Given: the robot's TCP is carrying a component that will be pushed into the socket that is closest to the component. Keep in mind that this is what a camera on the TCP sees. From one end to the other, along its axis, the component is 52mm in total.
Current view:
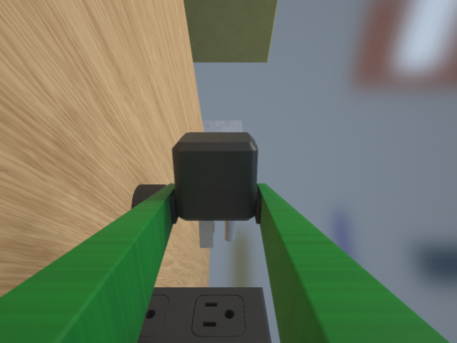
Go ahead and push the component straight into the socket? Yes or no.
Yes. It's lined up and straight, so push it straight in.
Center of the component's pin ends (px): x=217, y=239
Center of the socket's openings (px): x=218, y=313
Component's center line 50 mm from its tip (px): x=216, y=141
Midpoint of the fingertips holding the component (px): x=217, y=192
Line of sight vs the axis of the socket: 40°
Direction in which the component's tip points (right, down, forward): [0.00, 0.94, 0.34]
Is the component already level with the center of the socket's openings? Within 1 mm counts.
No
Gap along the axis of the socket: 51.1 mm
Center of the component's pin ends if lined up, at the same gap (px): x=217, y=239
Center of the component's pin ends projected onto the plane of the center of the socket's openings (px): x=219, y=314
